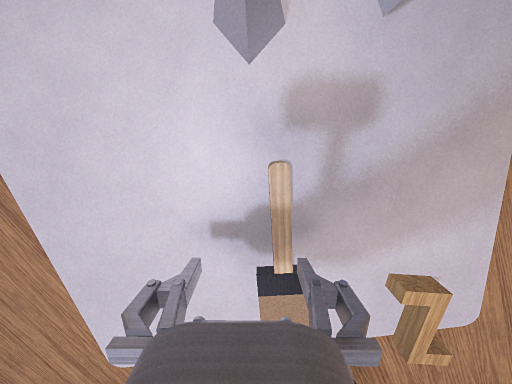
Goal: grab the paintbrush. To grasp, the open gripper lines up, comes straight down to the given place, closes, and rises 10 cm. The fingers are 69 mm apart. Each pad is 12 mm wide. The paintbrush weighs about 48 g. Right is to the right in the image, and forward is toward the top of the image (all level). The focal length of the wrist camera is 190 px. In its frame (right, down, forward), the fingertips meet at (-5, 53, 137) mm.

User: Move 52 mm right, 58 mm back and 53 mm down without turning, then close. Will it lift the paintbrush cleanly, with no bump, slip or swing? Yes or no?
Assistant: No

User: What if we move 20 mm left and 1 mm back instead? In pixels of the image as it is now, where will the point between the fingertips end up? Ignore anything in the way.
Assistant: (221, 266)

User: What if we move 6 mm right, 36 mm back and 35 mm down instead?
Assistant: (256, 273)
